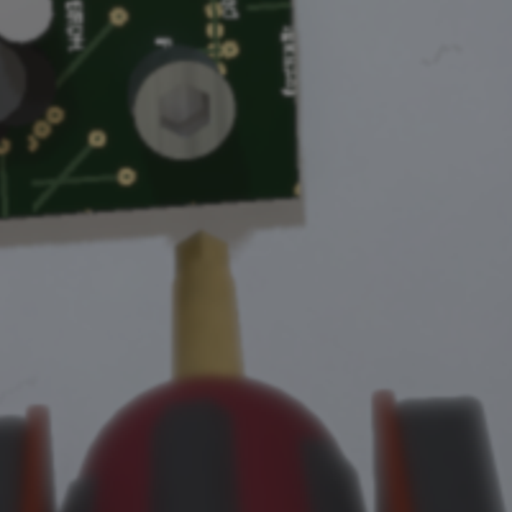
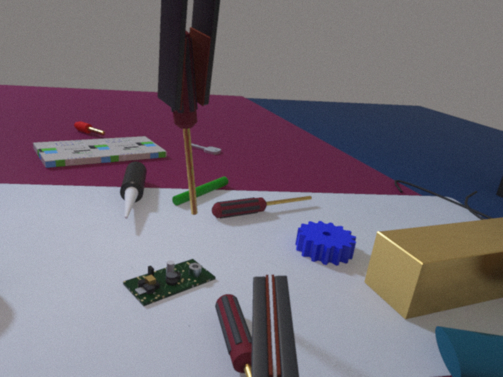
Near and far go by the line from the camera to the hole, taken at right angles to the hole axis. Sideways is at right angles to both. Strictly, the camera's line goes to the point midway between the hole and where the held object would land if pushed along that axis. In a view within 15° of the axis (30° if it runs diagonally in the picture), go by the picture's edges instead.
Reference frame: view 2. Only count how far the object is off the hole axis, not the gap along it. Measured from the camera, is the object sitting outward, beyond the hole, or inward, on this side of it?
Inward
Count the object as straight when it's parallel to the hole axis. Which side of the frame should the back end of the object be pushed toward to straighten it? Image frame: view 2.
Right
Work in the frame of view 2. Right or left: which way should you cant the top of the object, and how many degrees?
Right, 8.5 degrees
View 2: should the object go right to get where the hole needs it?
yes
